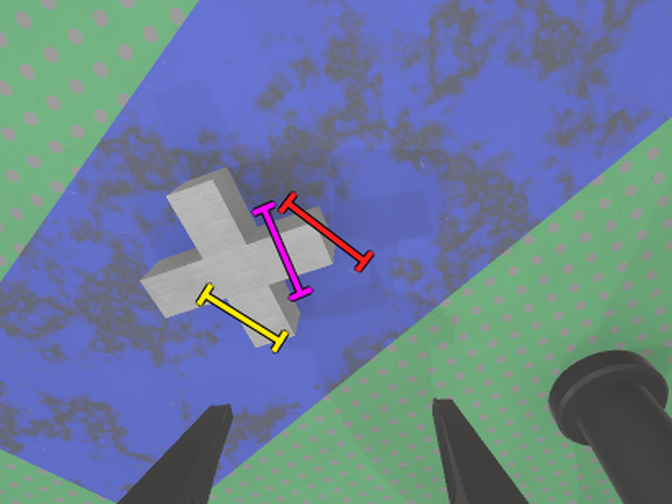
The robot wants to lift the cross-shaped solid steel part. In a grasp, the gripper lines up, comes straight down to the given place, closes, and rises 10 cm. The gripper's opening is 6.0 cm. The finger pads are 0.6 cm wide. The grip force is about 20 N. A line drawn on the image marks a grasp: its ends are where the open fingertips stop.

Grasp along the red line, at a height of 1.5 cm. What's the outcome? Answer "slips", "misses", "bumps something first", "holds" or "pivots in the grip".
slips
